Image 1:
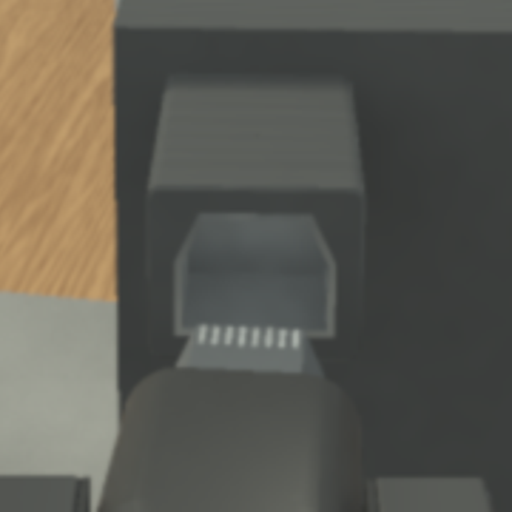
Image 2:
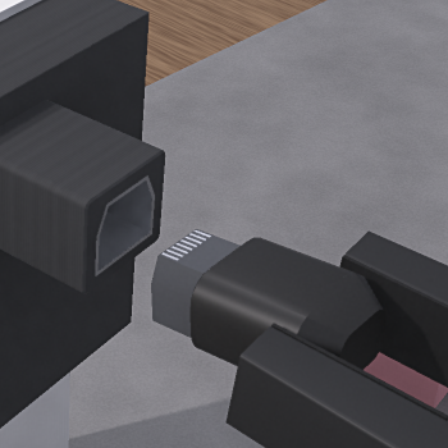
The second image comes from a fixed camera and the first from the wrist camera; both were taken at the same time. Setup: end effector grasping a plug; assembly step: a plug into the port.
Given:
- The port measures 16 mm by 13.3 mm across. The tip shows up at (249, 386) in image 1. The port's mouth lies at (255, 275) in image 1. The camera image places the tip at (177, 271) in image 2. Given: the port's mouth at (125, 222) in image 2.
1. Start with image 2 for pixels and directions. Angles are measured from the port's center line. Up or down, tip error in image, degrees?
Down 3°
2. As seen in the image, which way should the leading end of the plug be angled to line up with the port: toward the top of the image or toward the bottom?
top
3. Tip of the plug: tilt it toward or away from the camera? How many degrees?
Toward, 7°
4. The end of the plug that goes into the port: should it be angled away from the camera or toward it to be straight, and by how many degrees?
Toward the camera, 7°
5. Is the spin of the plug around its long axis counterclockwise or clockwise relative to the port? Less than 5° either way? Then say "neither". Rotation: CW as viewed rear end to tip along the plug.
neither
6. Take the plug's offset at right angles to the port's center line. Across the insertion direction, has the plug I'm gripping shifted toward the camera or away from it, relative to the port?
It has shifted away from the camera.
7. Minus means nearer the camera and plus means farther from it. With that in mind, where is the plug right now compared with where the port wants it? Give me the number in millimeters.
+3 mm
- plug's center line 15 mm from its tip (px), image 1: (238, 472)
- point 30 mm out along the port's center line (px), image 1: (250, 465)
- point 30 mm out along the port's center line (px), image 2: (264, 289)
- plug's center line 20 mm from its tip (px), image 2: (269, 309)
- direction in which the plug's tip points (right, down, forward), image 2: [-0.72, -0.31, 0.62]
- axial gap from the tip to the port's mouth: 12 mm
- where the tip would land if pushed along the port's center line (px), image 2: (123, 244)
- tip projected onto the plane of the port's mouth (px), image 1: (251, 314)
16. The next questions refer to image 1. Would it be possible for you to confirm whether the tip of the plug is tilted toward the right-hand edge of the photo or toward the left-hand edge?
It is tilted toward the right-hand edge.
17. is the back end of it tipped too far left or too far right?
left
